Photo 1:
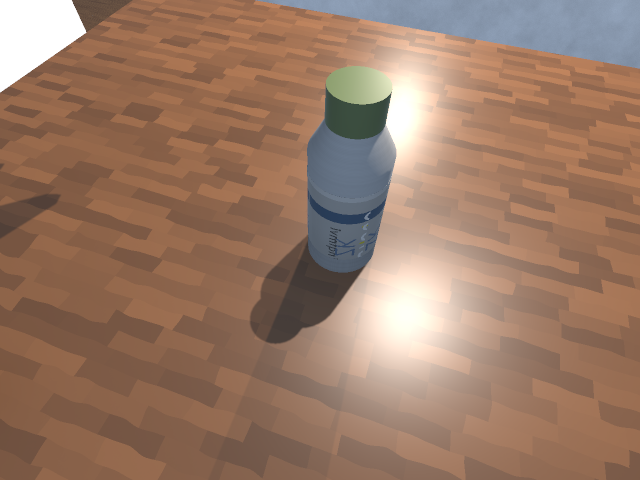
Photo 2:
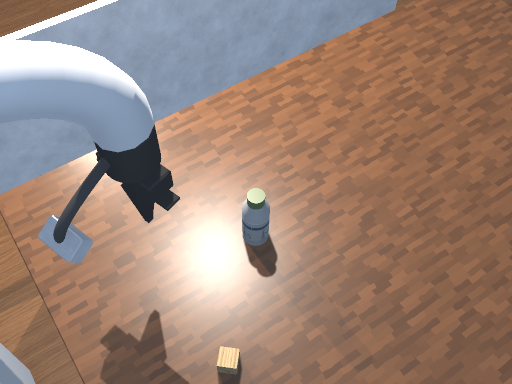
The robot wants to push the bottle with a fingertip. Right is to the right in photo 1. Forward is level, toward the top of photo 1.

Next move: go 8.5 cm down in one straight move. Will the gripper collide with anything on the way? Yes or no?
No
